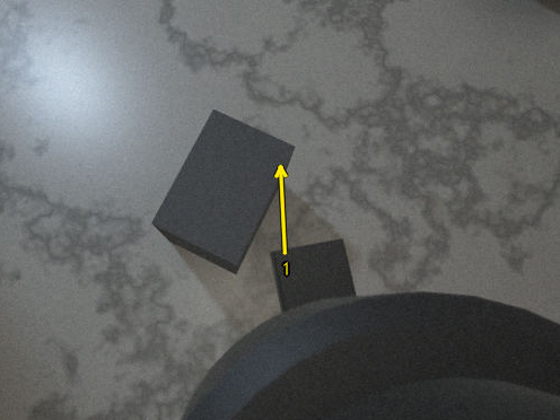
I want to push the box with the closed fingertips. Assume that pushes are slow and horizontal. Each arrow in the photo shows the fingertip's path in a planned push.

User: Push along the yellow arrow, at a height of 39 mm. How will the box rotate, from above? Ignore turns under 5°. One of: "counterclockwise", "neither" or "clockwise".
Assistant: counterclockwise
